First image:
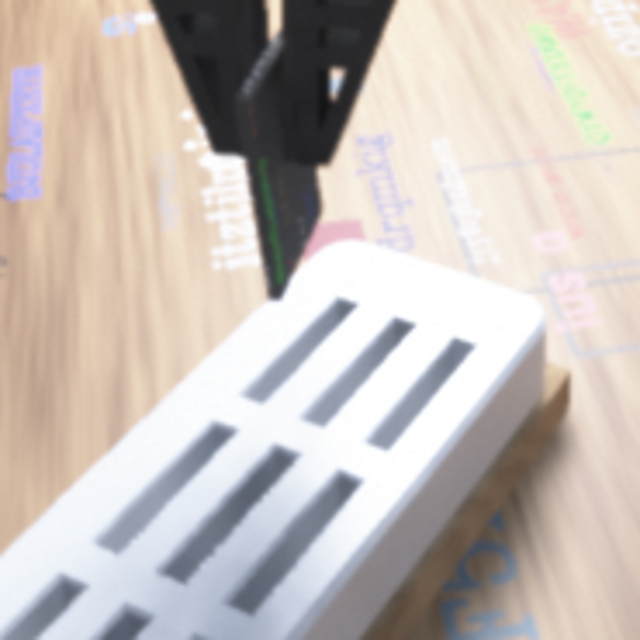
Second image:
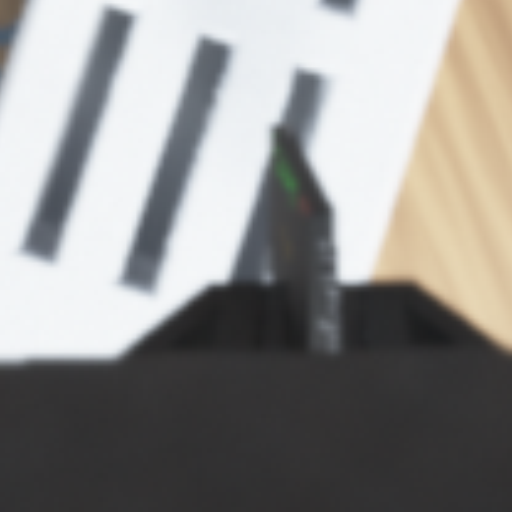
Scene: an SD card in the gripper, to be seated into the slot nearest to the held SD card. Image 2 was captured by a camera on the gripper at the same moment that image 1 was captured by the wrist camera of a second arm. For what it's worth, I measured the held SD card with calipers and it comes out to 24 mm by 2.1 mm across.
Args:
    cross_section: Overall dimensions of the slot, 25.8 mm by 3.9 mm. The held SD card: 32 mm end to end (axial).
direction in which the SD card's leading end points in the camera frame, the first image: [0.08, 0.89, 0.45]

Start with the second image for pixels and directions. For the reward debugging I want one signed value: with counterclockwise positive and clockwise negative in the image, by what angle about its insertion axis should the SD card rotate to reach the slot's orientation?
-19.0°

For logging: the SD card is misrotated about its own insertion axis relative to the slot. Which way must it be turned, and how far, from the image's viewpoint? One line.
clockwise 19.0 degrees
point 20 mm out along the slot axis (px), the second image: (275, 242)
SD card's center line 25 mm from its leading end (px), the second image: (314, 347)
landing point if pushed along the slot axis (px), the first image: (302, 337)
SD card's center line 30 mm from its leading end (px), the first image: (268, 72)
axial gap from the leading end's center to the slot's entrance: 15 mm
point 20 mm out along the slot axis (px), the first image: (294, 237)
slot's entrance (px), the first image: (301, 347)

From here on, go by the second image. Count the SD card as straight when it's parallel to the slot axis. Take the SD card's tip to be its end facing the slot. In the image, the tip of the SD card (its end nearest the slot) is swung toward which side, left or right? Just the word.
left

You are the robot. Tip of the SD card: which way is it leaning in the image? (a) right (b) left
b
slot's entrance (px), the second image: (274, 193)

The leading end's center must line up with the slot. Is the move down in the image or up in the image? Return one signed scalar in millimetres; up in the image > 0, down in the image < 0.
2

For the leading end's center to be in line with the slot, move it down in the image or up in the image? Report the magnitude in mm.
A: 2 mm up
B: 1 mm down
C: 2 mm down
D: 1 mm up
A
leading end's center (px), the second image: (280, 255)
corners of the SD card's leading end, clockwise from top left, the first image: (310, 211), (324, 211), (282, 303), (268, 303)
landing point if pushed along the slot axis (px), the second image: (279, 217)
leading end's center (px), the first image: (297, 255)
